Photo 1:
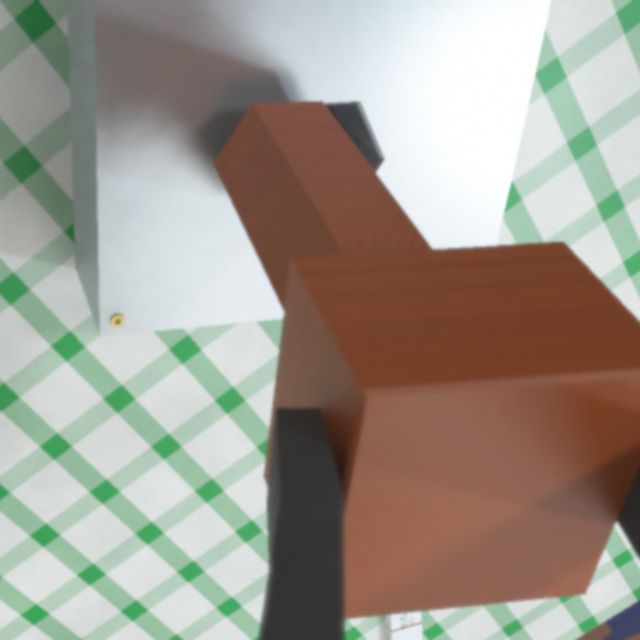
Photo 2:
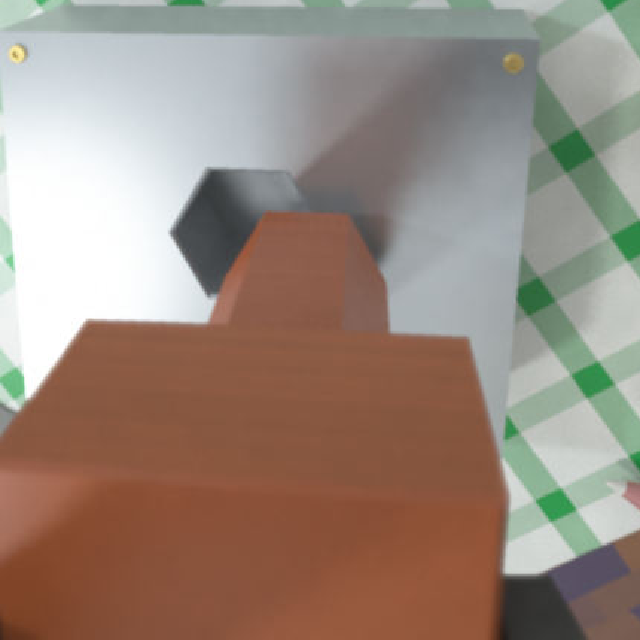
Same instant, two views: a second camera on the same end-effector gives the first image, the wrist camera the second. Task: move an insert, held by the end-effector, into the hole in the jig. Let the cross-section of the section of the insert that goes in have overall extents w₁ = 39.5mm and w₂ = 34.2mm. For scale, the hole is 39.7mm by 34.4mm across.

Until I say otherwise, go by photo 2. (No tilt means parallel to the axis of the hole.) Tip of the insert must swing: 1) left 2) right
2

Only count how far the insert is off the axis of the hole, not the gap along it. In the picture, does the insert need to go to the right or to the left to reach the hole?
It needs to go to the left.

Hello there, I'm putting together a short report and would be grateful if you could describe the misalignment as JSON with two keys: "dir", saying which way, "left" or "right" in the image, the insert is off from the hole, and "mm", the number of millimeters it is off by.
{"dir": "right", "mm": 17.4}

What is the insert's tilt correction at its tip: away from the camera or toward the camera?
The tip needs 5° toward the camera.

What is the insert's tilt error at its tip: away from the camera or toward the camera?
The tip is off by 5° away from the camera.

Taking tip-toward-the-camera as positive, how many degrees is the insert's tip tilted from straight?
-5 degrees
